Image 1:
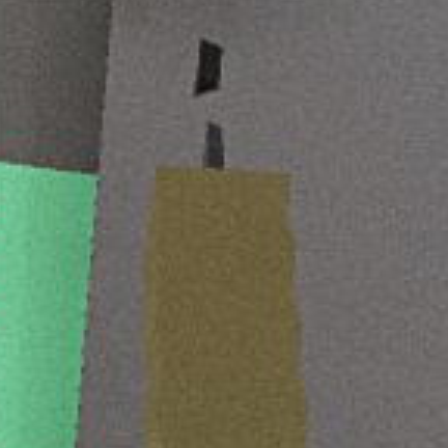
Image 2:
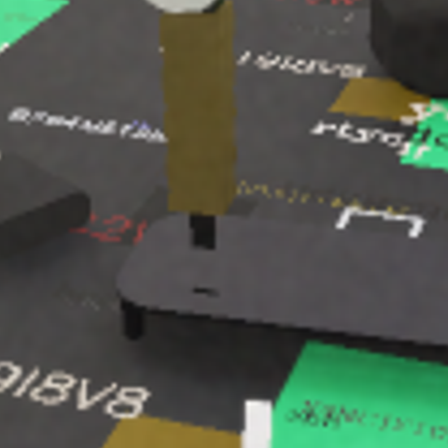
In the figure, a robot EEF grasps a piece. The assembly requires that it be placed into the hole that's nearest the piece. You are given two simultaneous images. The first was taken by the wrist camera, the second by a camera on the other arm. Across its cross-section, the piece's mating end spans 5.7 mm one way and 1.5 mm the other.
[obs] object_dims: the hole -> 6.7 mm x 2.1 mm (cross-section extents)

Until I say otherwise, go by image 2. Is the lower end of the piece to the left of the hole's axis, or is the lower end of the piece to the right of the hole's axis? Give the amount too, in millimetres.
0 mm

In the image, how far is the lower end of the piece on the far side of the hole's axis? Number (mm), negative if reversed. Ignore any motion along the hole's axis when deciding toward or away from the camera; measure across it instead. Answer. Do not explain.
0

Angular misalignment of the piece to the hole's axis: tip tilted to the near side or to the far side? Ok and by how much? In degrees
0 deg

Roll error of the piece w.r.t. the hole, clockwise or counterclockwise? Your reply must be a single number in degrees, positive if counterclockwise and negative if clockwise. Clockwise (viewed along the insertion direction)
0

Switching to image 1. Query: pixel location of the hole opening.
(209, 69)

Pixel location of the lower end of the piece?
(211, 144)

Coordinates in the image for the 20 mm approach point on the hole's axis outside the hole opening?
(214, 203)

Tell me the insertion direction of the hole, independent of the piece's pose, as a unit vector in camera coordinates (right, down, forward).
[0.01, -0.77, 0.63]

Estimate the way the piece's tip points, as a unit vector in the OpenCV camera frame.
[0.01, -0.77, 0.63]

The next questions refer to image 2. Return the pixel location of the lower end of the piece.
(204, 247)

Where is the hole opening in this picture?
(205, 291)

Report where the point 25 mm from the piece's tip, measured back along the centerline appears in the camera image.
(201, 144)

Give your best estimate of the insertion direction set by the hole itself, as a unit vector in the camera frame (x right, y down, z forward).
[-0.02, 0.79, 0.61]

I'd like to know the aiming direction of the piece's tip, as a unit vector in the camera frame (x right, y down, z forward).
[-0.02, 0.79, 0.61]

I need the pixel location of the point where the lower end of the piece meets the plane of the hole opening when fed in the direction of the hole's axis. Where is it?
(205, 291)

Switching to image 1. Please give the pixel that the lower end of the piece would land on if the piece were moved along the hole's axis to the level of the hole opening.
(209, 69)

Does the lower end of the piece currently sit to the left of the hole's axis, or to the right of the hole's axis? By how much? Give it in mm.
0 mm
